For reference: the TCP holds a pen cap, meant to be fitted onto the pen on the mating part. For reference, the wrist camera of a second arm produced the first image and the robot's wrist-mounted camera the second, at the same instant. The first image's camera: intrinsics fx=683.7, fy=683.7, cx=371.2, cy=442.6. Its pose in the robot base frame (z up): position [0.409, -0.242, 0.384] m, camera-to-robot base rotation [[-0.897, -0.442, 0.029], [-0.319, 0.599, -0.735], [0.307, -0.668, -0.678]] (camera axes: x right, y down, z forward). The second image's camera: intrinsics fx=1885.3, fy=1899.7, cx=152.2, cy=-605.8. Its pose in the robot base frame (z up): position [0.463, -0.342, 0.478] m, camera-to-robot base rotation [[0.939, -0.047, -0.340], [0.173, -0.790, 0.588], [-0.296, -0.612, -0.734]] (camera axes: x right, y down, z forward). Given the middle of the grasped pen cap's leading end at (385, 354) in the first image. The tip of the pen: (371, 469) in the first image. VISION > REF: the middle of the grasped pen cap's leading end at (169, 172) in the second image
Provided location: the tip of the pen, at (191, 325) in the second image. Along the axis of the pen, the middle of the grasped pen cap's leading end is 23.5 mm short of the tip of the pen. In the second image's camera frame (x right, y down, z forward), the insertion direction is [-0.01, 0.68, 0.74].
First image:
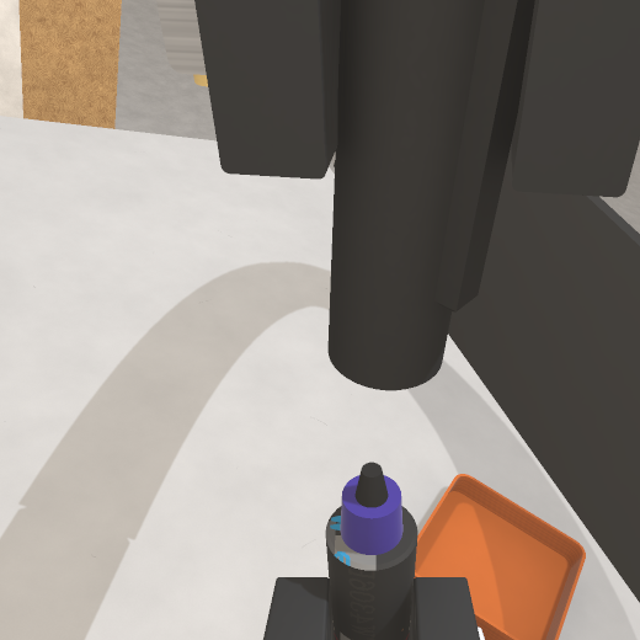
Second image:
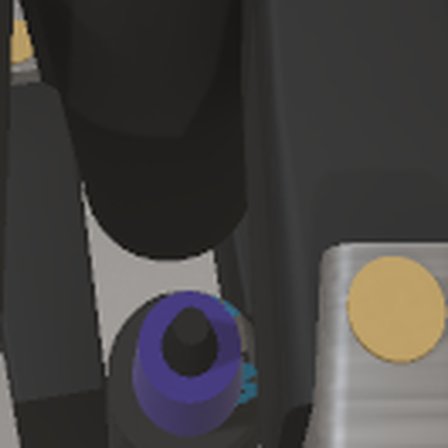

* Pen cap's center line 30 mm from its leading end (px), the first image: (418, 61)
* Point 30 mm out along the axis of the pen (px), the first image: (371, 284)
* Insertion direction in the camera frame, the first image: [0.00, 0.70, 0.71]
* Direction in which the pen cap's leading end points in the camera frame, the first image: [-0.08, 0.70, 0.71]
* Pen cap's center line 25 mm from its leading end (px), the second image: (145, 28)
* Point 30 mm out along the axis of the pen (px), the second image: (201, 191)
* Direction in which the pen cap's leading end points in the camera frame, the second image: [0.07, 0.67, 0.74]
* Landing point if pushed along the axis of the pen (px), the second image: (165, 277)
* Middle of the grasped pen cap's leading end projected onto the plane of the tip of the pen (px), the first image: (382, 491)

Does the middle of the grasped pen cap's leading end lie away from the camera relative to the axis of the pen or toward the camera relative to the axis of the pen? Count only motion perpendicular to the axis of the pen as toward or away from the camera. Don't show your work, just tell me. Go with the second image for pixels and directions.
Away

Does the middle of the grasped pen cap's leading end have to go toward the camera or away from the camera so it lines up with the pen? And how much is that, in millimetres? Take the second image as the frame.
Toward, 3.5 mm

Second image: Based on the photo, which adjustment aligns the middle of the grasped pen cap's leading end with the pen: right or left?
Right

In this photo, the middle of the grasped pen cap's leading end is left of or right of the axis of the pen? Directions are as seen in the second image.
Left

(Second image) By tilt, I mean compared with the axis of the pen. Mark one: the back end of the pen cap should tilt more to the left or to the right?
right

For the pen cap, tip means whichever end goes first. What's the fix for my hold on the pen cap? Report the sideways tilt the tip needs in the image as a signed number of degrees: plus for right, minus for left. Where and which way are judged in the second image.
-4°
